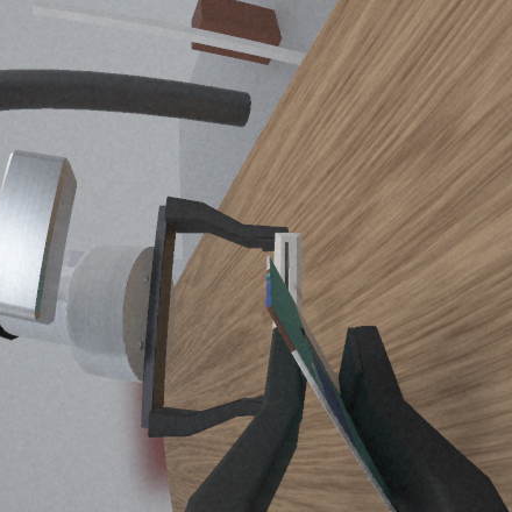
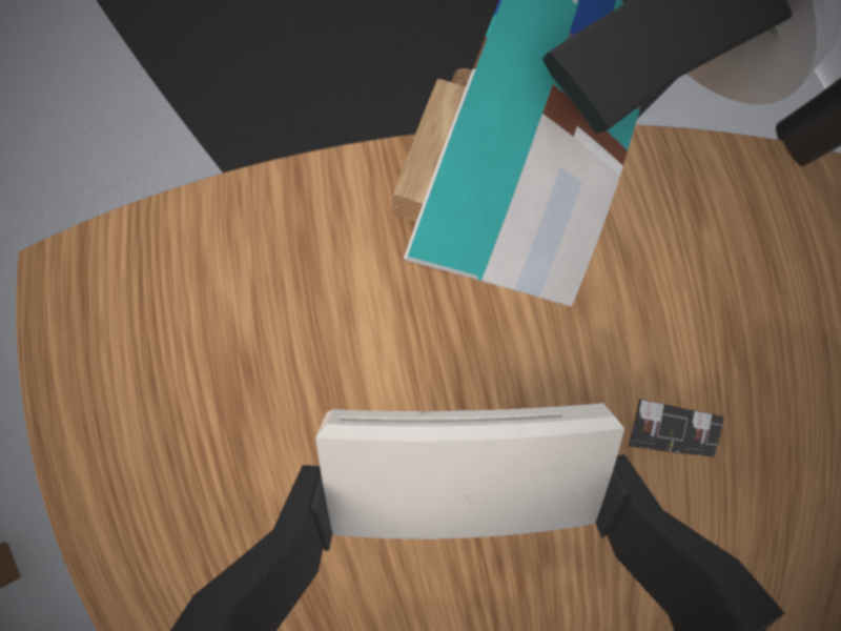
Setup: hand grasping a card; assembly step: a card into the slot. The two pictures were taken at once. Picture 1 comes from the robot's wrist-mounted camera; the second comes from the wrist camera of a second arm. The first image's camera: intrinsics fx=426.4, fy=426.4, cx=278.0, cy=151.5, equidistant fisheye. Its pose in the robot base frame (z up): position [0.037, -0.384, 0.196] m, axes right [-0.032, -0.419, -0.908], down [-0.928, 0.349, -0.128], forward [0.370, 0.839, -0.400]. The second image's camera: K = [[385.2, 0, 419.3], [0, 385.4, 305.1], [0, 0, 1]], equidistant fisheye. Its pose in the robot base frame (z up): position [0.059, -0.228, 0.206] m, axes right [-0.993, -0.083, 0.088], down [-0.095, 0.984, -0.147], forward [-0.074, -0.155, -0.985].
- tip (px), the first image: [303, 320]
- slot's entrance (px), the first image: [286, 302]
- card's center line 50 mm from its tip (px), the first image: [320, 368]
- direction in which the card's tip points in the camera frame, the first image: [-0.02, 0.15, 0.99]
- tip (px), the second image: [504, 287]
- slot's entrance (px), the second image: [453, 420]
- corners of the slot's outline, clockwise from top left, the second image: [343, 417], [557, 413], [559, 417], [341, 420]
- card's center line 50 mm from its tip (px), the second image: [575, 90]
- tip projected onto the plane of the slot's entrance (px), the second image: [496, 408]
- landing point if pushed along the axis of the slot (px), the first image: [297, 327]
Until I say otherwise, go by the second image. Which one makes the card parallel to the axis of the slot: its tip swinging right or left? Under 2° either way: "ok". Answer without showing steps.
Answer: right
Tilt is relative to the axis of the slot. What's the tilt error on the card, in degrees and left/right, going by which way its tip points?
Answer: 19° left
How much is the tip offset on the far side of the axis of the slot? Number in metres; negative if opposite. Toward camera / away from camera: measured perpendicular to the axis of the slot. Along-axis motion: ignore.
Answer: 0.0066
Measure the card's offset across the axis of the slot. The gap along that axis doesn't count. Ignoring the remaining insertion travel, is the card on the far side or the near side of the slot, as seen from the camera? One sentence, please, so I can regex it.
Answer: It is on the far side.
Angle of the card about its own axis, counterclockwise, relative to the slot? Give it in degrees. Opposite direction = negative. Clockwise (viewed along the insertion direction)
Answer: 29
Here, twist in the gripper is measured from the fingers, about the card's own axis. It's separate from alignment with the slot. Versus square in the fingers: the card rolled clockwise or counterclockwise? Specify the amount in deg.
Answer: counterclockwise, 29°
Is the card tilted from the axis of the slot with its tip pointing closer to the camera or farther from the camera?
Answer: closer
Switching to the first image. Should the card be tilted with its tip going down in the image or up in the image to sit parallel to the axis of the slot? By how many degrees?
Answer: down, 19°
